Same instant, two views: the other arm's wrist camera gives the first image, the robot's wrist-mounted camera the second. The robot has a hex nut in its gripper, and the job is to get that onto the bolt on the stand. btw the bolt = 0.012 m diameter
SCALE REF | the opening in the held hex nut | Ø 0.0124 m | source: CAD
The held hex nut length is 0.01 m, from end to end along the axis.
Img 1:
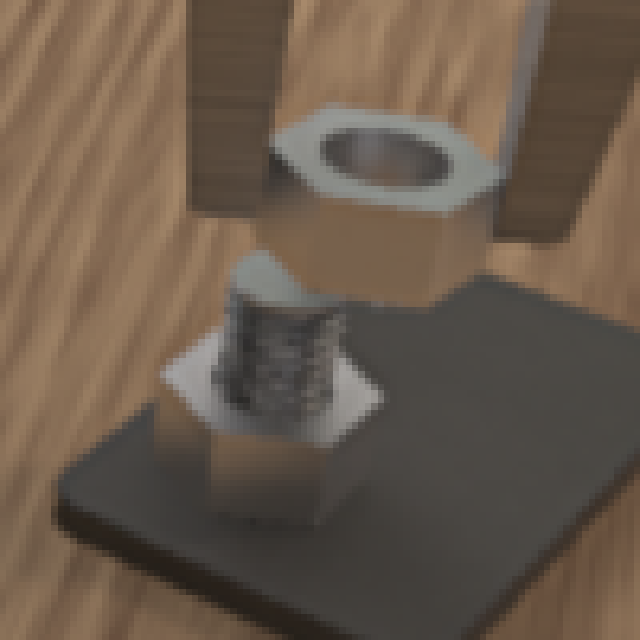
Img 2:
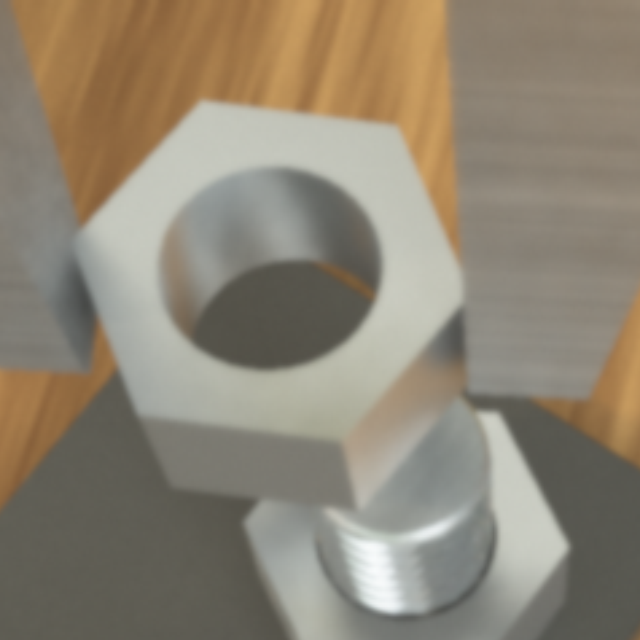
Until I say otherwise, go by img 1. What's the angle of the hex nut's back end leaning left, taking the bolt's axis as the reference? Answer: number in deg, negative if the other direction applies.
-1
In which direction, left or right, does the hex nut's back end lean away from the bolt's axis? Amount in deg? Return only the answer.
1° right
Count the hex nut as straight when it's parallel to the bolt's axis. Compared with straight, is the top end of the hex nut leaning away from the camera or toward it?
Away
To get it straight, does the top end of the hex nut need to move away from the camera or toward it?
Toward
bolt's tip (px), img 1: (290, 277)
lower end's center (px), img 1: (365, 253)
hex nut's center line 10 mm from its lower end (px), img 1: (385, 159)
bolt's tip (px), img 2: (396, 453)
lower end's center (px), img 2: (293, 353)
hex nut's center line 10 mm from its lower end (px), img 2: (270, 269)
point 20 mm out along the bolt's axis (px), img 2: (377, 285)
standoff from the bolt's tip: 5.5 mm
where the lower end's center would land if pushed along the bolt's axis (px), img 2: (302, 396)
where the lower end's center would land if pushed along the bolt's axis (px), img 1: (356, 302)
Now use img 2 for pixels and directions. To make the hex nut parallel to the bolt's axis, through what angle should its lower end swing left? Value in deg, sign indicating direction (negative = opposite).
1
